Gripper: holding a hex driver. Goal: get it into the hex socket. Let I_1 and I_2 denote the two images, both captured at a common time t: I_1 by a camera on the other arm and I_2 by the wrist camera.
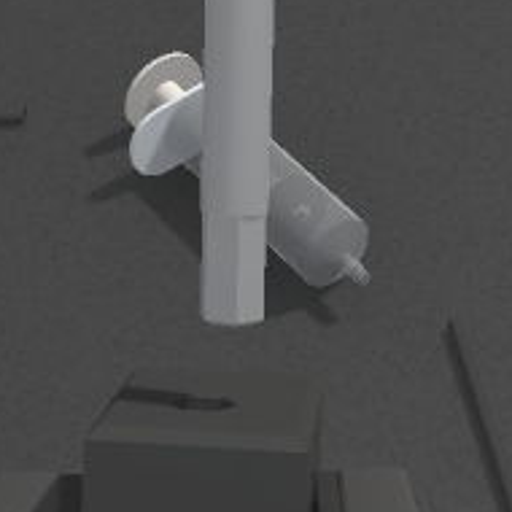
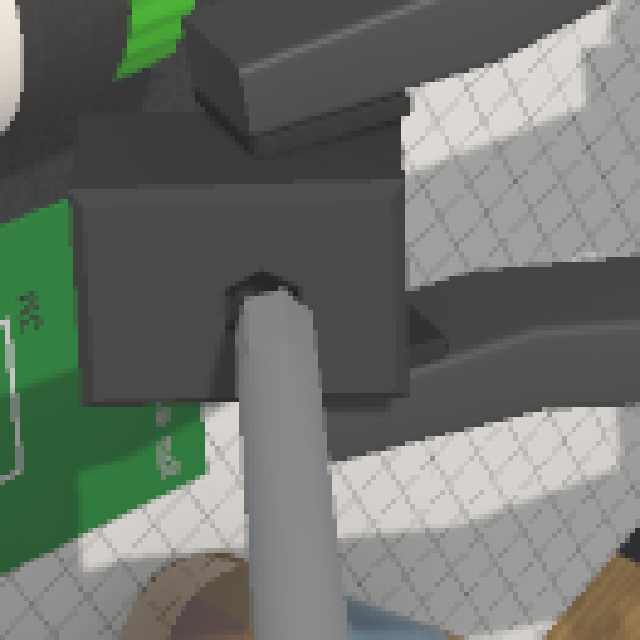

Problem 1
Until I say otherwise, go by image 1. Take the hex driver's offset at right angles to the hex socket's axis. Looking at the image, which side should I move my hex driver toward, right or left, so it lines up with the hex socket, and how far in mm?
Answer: Left, 2 mm
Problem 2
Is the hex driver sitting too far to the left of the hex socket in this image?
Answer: No
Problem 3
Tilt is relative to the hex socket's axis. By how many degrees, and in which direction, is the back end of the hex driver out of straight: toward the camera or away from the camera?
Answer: 2°, toward the camera
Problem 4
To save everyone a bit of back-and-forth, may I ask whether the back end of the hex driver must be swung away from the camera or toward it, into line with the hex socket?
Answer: Away
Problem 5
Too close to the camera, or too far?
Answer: Too close.
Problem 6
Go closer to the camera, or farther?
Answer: Farther.
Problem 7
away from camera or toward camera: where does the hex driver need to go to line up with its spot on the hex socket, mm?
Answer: away from camera, 1 mm
